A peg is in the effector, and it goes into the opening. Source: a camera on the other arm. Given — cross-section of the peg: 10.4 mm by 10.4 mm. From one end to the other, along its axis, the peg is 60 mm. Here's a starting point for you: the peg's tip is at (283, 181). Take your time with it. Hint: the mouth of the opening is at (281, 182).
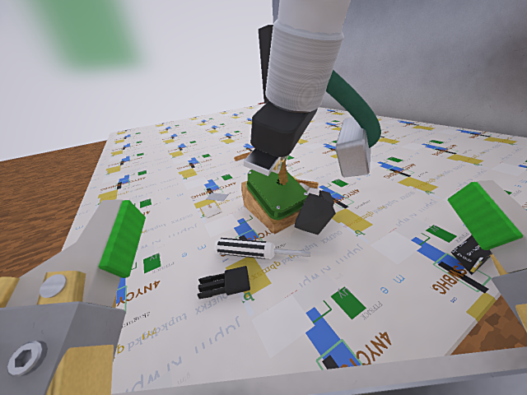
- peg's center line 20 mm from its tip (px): (282, 172)
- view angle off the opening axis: 45°
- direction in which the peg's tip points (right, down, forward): [0.16, 0.48, 0.86]
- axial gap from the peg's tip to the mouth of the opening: 2.5 mm
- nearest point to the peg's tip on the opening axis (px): (281, 180)
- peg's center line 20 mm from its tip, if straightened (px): (286, 170)

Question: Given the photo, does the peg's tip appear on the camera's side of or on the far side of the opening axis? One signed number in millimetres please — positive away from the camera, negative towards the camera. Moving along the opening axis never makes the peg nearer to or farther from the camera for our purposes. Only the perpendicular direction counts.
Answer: -0.5

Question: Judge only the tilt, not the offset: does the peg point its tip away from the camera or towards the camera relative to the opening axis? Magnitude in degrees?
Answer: 14° away

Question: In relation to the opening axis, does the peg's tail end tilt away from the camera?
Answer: no

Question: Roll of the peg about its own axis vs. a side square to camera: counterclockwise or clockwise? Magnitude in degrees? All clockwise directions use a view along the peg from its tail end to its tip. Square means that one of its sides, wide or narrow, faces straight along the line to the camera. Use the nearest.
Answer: Unclear from this view: probably between 11° clockwise and 32° counterclockwise. I'd look again from closer, or from another side.

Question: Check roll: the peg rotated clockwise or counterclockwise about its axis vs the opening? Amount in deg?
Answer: Unclear from this view: probably between 61° clockwise and 19° clockwise. I'd look again from closer, or from another side.

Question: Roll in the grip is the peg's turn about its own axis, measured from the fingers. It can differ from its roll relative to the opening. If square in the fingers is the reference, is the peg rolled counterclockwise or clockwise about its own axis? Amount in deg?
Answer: Hard to tell from this view: probably between 7° counterclockwise and 49° counterclockwise. A closer look or another angle would help.
